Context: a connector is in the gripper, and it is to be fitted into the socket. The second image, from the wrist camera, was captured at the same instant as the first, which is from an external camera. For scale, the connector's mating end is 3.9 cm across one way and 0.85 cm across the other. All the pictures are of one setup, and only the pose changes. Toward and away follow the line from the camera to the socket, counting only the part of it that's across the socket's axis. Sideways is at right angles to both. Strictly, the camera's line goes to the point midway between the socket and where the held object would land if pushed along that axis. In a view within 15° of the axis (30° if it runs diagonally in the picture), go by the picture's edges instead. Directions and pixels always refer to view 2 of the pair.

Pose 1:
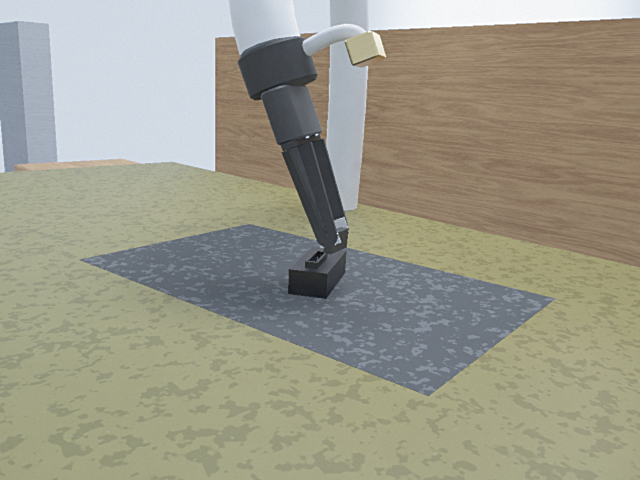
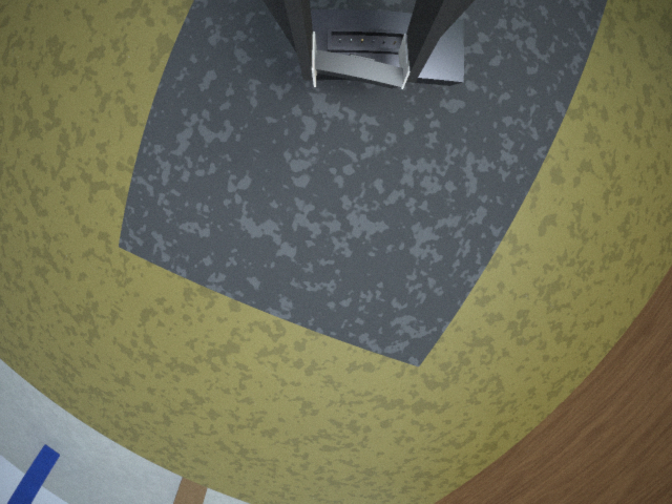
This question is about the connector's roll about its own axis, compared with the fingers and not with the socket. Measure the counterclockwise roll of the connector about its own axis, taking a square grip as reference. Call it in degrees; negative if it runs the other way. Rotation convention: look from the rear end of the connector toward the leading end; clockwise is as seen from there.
-11
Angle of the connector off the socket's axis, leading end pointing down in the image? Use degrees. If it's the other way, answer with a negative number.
-2
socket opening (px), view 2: (368, 39)

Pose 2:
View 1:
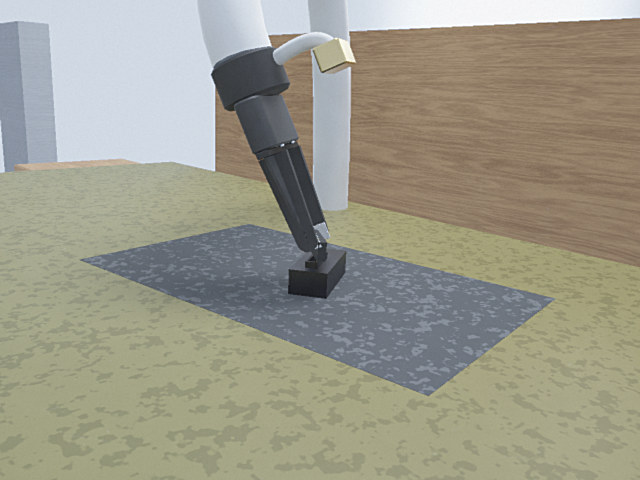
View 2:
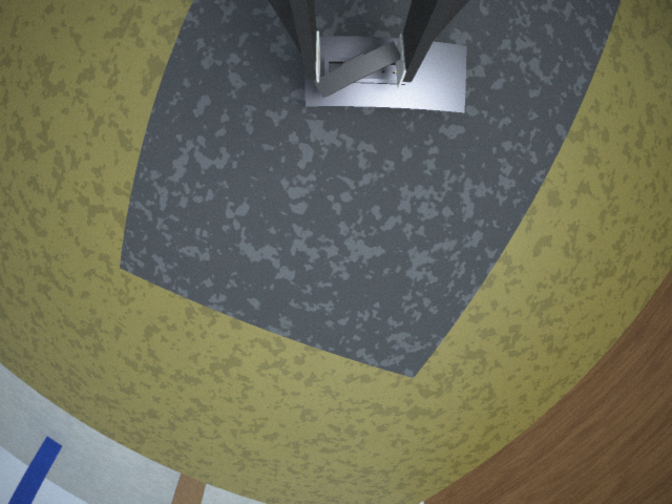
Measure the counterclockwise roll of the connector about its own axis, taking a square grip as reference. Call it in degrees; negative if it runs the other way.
+29
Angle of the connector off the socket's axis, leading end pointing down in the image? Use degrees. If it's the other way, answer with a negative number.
-2
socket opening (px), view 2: (367, 70)

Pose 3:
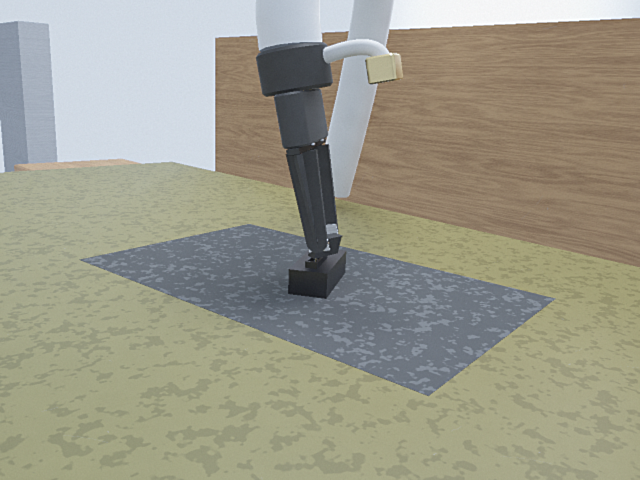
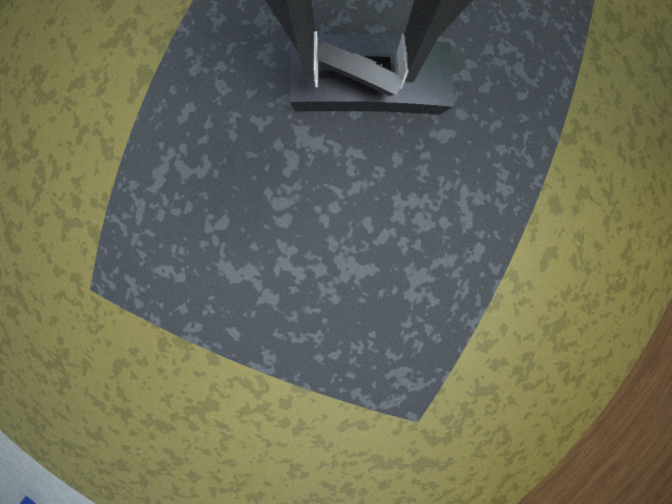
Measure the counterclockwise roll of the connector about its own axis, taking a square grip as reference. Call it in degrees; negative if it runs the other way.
-24
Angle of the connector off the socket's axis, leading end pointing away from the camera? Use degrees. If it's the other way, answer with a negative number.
+11
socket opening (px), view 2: (352, 63)

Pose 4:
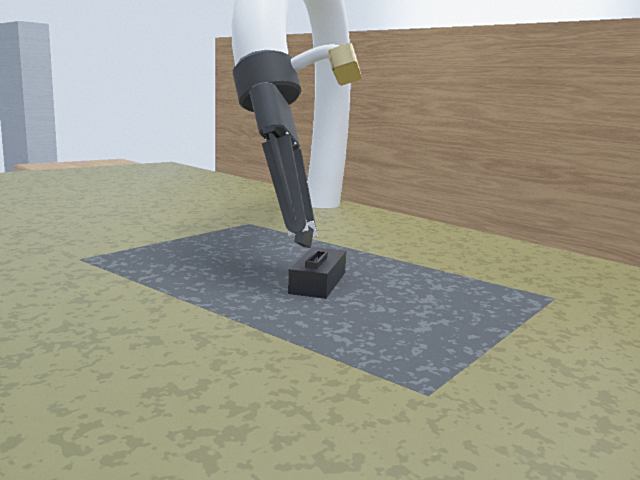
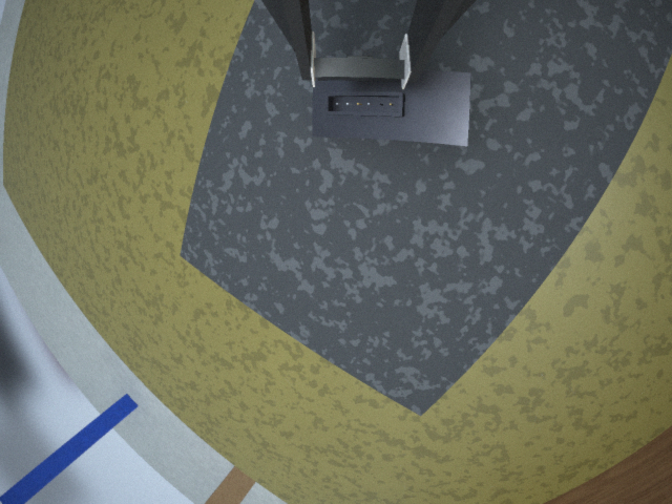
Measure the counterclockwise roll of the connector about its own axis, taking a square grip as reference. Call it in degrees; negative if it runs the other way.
0
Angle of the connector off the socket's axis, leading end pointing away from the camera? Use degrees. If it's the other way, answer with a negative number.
+21
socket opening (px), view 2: (362, 103)

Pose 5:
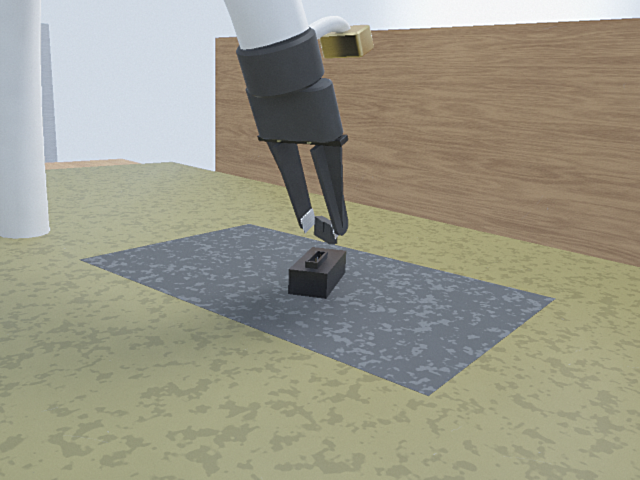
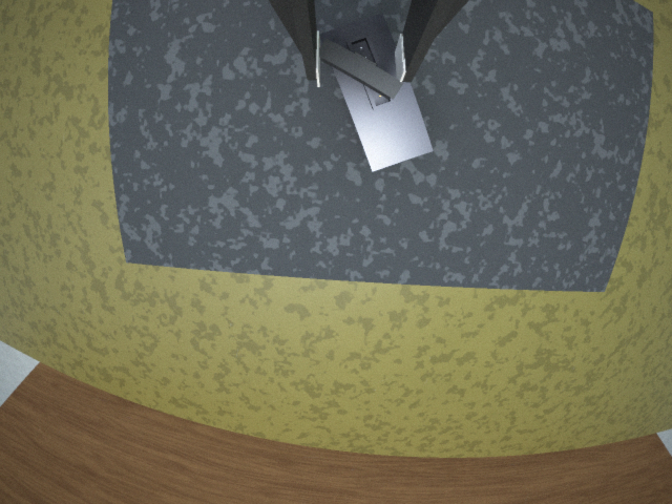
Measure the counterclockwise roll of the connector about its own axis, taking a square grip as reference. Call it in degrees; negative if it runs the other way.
-30
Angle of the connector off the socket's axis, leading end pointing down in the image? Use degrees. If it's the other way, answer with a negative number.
0
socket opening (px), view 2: (371, 71)
